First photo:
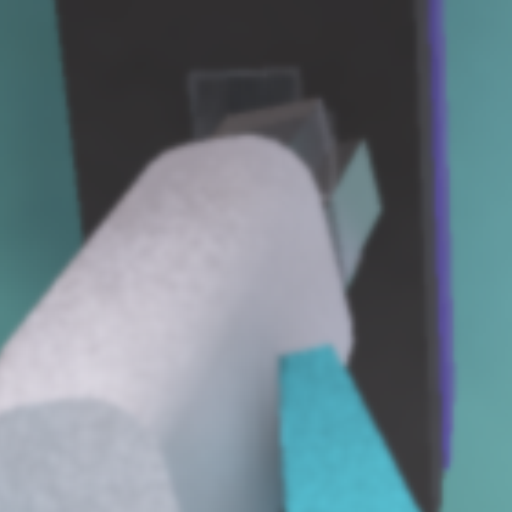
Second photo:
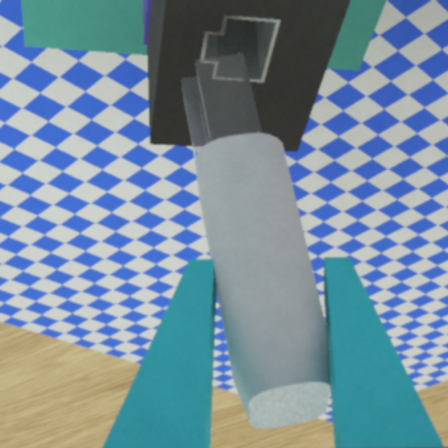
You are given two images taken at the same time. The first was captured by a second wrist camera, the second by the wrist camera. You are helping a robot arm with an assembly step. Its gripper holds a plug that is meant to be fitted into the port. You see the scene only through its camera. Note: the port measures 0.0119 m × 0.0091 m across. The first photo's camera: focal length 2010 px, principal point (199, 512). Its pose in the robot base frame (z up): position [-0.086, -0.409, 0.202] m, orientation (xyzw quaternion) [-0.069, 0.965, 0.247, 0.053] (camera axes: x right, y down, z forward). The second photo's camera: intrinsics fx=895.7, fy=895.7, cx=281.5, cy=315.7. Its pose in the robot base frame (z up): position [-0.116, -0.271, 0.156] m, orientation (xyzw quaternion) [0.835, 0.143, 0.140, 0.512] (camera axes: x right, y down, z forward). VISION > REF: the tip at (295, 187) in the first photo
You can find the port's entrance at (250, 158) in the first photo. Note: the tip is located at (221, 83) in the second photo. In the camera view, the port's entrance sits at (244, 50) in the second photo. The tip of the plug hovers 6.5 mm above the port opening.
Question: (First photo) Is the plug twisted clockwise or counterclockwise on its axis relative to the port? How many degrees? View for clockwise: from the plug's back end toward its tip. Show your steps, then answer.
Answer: Across its tip, its midline runs from (234, 198) to (357, 175)
Matched to the port, that would run from (232, 187) to (358, 187)
So it's rolled about 11° counterclockwise
So: Counterclockwise, 11°

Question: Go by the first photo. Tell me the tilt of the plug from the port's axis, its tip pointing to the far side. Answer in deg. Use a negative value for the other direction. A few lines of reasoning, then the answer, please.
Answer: If it were straight, the plug would be seen about 20° from end-on
It's seen about 23° from end-on
Its back end leans 23 - 20 = 3° to the far side, so its tip points to the near side
So: -3

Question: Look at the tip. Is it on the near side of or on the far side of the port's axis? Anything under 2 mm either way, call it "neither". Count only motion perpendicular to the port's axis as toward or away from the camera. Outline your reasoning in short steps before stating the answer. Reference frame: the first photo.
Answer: The first photo: tip at (295, 187), port at (250, 158)
The second photo: tip at (221, 83), port at (244, 50)
Let g be the gap along the axis, d the offset away from the first photo's camera, and s the offset to the right in the first photo
s ≈ 3.6 mm
In the first photo it looks 0.7 mm out along the axis: 0.33 g + 0.94 d - 0.04 s = 0.7
In the second photo it looks 4.2 mm out along the axis: 0.74 g - 0.56 d - 0.38 s = 4.2
Solving: g = 6.5 mm, d = -1.4 mm
So: neither

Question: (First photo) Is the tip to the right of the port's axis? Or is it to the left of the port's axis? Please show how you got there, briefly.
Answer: Tip at (295, 187), port at (250, 158)
Gap along the axis ≈ 6.5 mm
Pushed straight in, it lands at (303, 157)
Its miss has a component of 50.4 px right
Scale that way ≈ 14.05 px/mm
Offset = 50.4 / 14.05 = 3.6 mm
So: Right

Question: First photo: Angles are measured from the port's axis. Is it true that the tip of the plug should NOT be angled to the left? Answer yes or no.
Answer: no
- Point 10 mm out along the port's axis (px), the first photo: (233, 206)
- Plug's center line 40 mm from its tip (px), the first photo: (138, 449)
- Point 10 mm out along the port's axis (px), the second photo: (249, 104)
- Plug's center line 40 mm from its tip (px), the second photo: (275, 339)
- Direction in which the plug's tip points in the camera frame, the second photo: [-0.19, -0.89, 0.42]
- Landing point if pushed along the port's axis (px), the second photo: (218, 48)

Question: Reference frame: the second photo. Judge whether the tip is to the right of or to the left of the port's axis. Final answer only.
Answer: Left

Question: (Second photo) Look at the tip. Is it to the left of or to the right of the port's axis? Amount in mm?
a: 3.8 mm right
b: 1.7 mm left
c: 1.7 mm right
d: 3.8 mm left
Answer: d
